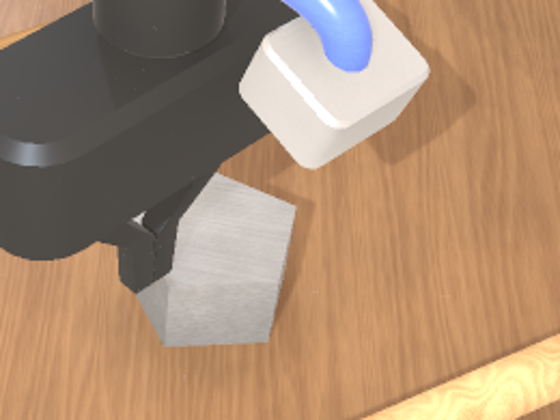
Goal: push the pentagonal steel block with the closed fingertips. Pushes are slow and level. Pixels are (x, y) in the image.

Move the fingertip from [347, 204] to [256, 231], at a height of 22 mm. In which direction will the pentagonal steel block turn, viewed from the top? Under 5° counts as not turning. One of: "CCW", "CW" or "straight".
straight
